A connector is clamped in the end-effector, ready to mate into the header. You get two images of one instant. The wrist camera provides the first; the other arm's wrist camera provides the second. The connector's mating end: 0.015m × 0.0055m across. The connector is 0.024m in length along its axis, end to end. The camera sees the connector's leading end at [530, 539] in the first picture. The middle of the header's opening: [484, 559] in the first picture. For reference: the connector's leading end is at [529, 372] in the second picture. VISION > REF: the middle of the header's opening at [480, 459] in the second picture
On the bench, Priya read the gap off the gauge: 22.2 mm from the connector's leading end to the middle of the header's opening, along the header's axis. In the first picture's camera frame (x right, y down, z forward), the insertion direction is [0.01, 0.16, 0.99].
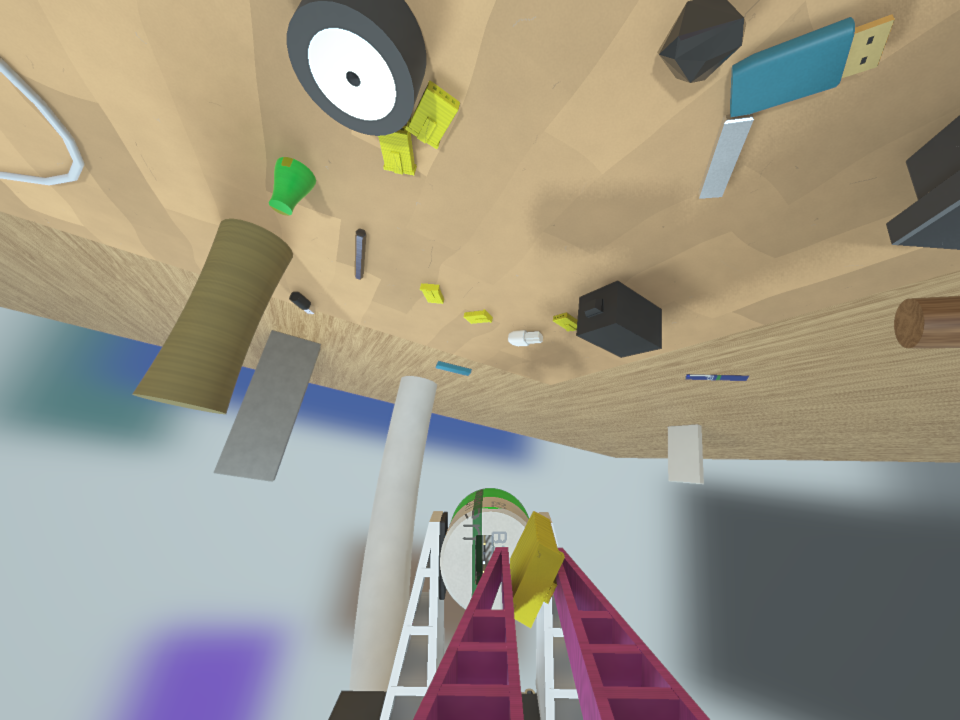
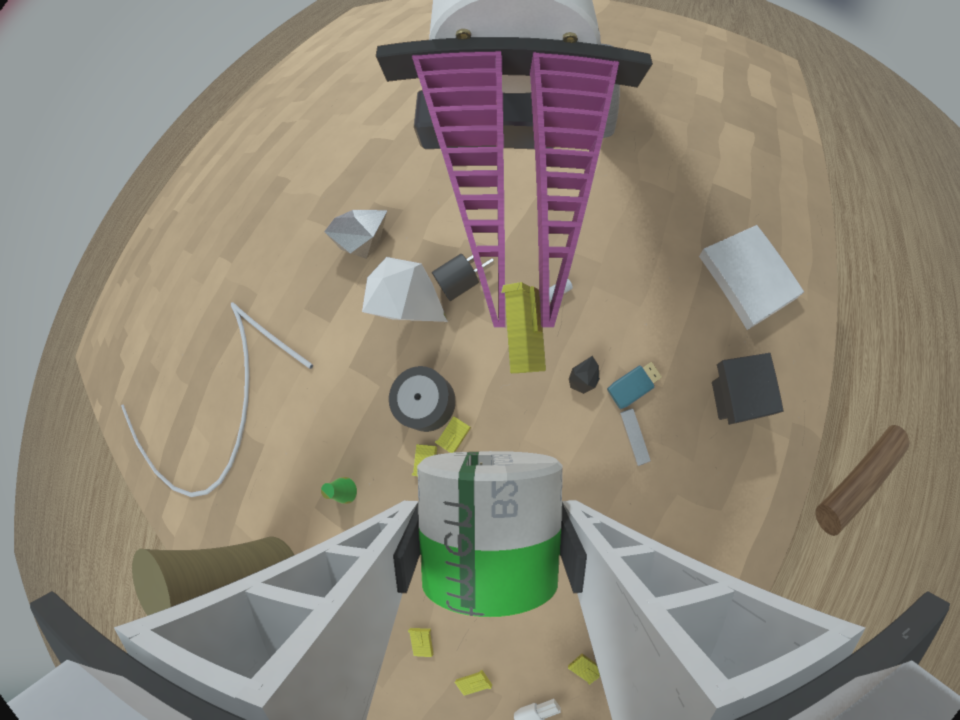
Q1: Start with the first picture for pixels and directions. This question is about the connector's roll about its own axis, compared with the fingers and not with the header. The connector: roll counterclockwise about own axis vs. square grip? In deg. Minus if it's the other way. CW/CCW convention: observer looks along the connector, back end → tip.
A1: -27

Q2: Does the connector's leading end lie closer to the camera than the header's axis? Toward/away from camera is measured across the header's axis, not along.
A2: Yes

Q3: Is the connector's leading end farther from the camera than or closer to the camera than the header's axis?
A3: Closer

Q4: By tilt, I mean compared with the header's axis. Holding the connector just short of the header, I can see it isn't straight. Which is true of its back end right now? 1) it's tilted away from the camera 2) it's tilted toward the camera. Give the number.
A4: 1

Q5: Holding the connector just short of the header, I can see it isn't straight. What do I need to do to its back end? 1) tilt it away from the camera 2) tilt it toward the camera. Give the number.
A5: 2

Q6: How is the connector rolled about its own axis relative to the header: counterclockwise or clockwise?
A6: Clockwise

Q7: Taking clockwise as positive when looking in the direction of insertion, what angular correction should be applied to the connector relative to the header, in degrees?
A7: -27°

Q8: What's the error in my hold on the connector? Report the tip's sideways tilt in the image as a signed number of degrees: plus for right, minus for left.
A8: 4°

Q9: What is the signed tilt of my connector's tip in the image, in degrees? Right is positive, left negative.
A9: 4°

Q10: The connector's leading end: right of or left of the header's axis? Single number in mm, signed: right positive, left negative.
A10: 14.7
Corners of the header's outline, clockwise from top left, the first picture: [475, 534], [493, 534], [493, 585], [474, 585]
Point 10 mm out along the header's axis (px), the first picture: [483, 573]
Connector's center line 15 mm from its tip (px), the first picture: [533, 565]
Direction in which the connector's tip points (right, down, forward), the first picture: [0.08, 0.09, 0.99]
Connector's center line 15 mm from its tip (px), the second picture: [525, 319]
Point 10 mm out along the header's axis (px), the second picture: [480, 419]
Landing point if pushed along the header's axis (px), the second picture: [529, 451]
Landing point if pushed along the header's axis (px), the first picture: [523, 516]

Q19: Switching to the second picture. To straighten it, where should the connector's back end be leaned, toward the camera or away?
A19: It should be leaned away from the camera.

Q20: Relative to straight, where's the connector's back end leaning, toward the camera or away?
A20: It's leaning toward the camera.
